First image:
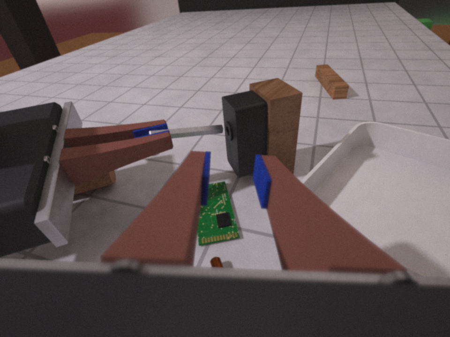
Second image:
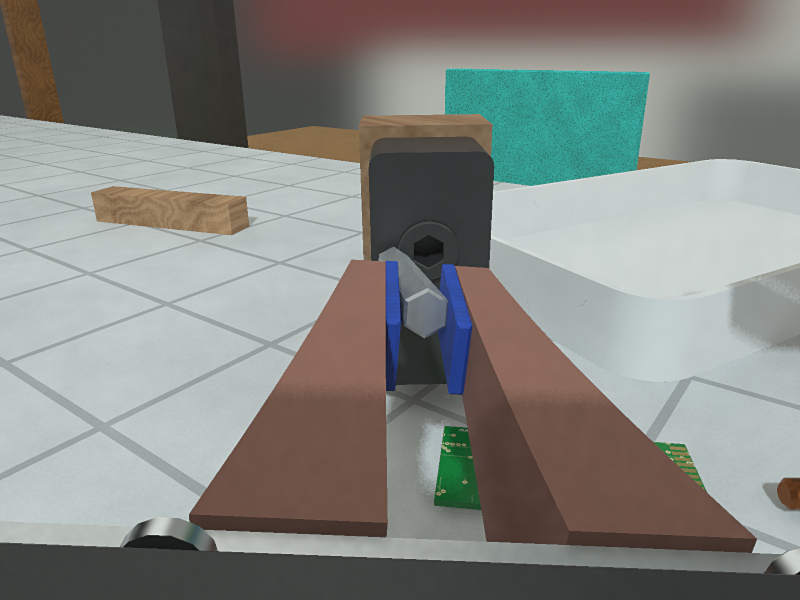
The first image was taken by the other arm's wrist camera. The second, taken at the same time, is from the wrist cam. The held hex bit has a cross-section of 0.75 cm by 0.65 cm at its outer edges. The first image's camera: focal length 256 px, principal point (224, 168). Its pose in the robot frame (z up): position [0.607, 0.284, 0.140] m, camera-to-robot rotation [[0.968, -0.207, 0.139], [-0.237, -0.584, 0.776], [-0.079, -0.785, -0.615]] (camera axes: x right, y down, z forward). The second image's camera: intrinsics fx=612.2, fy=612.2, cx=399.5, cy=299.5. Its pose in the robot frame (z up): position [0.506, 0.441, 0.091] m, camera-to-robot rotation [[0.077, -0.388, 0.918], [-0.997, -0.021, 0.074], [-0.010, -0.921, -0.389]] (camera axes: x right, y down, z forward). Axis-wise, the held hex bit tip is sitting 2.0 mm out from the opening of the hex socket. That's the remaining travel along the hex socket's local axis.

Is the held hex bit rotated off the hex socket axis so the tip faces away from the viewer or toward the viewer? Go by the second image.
Away
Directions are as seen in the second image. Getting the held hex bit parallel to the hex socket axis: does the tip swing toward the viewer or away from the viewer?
Toward
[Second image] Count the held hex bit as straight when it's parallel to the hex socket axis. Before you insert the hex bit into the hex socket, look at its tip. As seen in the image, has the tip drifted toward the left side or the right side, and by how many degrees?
The left side, 6 degrees
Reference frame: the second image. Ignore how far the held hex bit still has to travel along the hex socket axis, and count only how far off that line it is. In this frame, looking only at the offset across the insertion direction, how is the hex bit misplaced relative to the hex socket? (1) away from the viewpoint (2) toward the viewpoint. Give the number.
1
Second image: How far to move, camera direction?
0.9 mm toward the camera.
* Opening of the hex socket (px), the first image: (227, 131)
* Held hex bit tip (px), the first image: (221, 128)
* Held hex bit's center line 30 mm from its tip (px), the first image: (183, 132)
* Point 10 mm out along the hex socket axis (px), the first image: (214, 134)
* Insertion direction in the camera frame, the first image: [0.94, -0.26, 0.21]
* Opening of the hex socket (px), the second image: (428, 252)
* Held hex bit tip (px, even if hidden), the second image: (392, 262)
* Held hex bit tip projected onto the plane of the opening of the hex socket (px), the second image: (392, 259)
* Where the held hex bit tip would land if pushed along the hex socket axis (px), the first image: (224, 128)
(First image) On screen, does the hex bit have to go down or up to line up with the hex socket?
Down
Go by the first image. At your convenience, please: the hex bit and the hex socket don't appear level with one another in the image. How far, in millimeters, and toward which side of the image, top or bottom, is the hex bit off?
Toward the top, 2.8 mm
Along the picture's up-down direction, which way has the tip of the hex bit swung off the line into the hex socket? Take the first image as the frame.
Downward
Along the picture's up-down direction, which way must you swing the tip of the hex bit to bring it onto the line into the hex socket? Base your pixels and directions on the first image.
Upward
